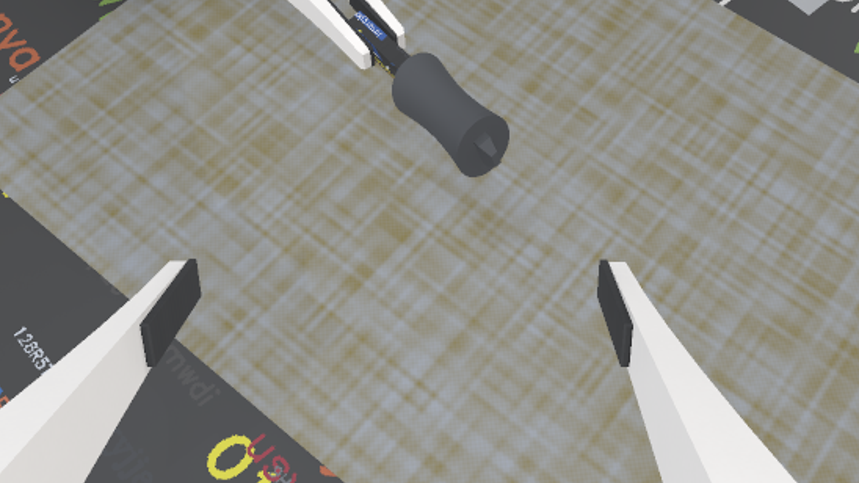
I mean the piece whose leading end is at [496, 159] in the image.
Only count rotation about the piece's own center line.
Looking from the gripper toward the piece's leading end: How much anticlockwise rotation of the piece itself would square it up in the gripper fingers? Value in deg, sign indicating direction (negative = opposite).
15
